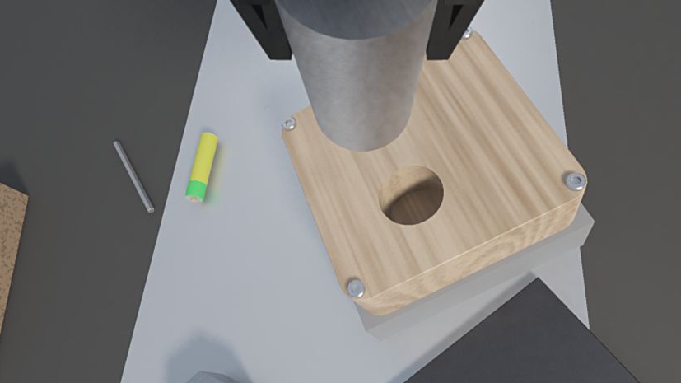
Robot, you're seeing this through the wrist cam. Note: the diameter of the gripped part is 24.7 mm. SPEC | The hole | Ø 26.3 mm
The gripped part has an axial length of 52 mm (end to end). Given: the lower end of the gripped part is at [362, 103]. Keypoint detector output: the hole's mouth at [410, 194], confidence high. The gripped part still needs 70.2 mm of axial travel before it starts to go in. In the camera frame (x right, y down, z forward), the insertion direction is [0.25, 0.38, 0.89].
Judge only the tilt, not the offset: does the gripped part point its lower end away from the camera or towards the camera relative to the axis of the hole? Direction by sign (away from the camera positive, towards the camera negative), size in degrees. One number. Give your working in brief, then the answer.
Lower end at [362, 103]
30 mm back along its center line: [359, 41]
If it were straight, that would be at [320, 8]
The difference has a component of 37.4 px towards the camera
At about 3.74 px/mm, that's 37.4 / 3.74 = 10.0 mm
Its back end leans asin(10.0 / 30) = 19° that way, so its lower end points away from the camera
=> 19
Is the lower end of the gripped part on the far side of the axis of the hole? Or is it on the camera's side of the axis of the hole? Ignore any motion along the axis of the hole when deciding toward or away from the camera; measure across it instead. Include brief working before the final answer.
Lower end at [362, 103], hole at [410, 194]
Gap along the axis ≈ 70.2 mm
Pushed straight in, it lands at [411, 214]
Its miss has a component of 18.4 px towards the camera
Scale that way ≈ 2.28 px/mm
Offset = 18.4 / 2.28 = 8.1 mm
=> camera's side
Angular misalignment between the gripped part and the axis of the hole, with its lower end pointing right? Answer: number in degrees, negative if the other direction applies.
-8
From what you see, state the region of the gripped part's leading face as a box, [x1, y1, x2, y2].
[313, 57, 411, 151]
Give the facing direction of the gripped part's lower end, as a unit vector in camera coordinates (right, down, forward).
[0.00, 0.13, 0.99]
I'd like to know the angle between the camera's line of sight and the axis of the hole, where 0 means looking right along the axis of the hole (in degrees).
28°
